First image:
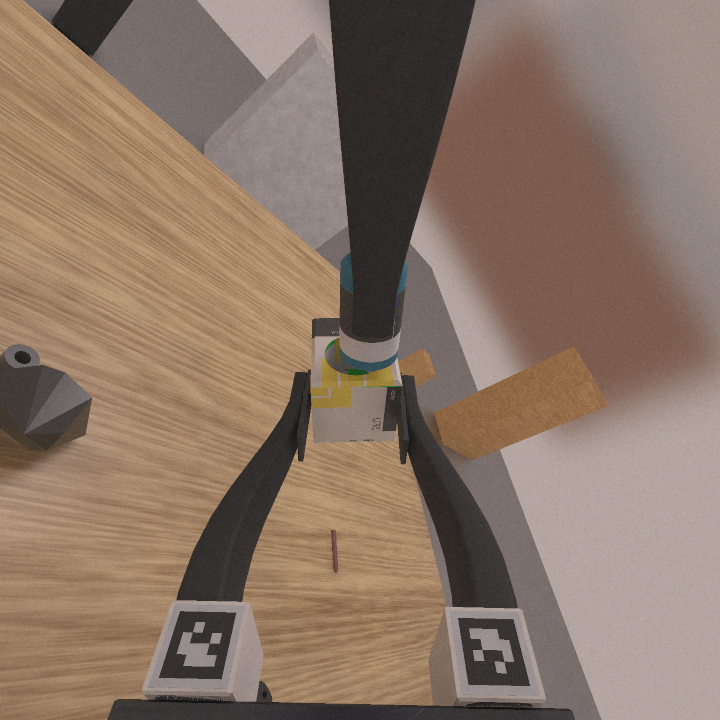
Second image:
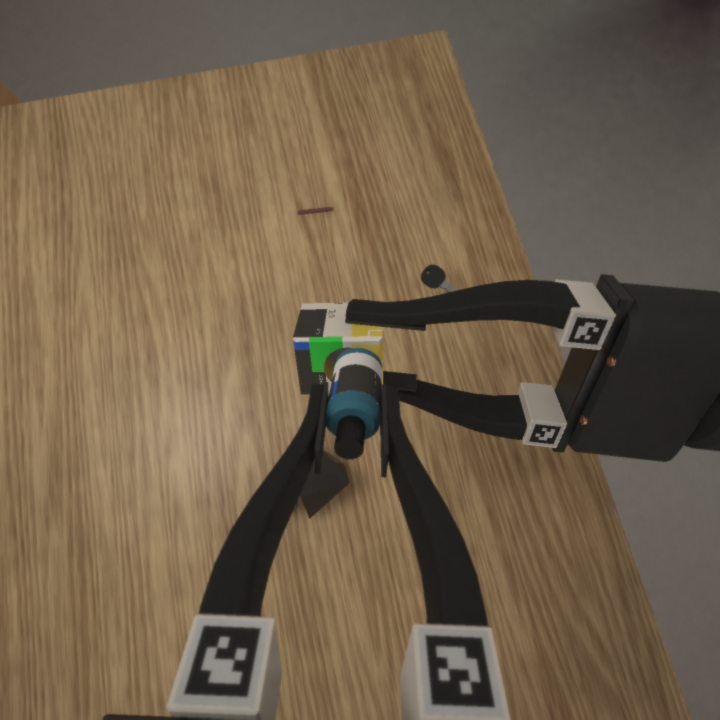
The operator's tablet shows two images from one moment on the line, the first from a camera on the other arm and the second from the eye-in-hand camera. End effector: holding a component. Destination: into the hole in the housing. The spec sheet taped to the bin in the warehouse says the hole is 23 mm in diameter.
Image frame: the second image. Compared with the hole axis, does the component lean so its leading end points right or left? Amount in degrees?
right, 3°
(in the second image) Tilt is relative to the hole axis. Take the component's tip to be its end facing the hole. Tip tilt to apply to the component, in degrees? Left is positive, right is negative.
+3°
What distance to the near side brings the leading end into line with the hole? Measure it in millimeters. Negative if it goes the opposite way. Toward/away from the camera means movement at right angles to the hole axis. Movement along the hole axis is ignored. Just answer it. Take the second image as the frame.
-4.9
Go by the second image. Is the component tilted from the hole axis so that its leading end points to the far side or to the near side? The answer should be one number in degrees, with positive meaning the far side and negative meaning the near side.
0
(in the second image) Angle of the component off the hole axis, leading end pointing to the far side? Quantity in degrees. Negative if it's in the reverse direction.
0
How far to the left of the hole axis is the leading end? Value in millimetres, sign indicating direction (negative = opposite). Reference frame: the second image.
-4.7
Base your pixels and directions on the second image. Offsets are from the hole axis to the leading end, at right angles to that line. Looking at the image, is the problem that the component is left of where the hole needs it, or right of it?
It's right of it.
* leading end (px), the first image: (368, 355)
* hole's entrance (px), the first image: (354, 354)
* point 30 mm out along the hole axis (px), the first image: (357, 286)
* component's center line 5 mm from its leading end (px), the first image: (369, 345)
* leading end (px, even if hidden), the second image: (359, 364)
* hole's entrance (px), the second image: (348, 368)
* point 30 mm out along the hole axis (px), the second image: (345, 412)
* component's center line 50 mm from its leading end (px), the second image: (348, 448)
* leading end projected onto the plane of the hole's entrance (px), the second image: (359, 360)
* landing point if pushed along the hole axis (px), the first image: (367, 363)
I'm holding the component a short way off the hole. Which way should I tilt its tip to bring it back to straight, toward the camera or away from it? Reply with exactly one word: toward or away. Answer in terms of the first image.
away
